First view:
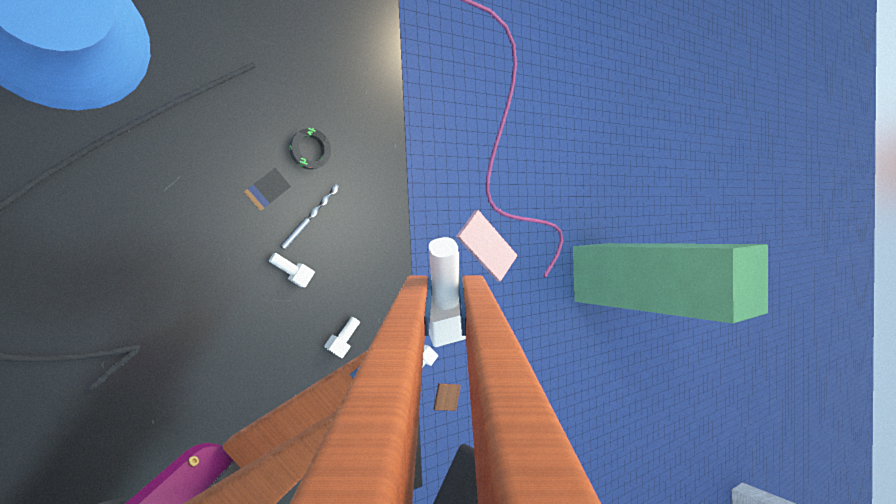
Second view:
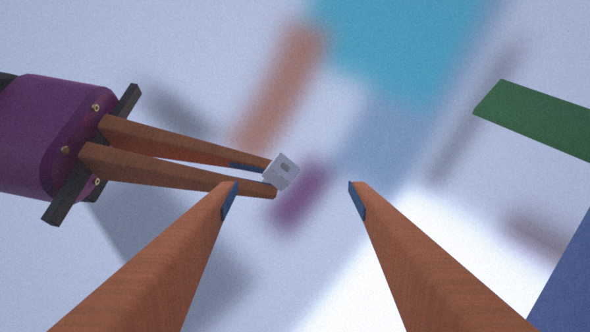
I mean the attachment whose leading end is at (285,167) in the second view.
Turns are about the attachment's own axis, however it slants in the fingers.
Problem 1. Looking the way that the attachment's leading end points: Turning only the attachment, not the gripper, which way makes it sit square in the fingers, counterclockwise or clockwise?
clockwise
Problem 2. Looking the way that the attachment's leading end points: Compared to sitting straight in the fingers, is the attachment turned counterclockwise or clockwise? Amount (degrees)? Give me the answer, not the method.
counterclockwise, 18 deg
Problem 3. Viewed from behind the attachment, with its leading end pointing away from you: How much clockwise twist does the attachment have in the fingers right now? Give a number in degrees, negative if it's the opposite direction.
-18
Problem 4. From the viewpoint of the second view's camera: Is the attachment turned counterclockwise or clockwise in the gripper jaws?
clockwise
